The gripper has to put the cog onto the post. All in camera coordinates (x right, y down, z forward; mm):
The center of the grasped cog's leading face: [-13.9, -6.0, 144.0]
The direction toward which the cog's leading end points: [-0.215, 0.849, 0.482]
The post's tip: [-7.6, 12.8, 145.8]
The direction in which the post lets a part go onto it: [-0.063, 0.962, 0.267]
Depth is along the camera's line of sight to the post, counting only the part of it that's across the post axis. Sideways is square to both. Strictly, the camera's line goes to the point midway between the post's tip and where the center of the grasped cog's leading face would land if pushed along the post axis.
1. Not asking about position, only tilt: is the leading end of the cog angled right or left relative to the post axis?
left

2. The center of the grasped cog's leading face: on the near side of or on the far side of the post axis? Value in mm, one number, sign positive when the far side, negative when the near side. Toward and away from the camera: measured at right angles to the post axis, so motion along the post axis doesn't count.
3.8

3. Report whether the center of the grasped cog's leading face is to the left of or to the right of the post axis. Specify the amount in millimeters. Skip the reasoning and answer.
7.2 mm left

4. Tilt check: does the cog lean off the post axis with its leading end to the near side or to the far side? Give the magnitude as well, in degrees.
14 degrees to the far side
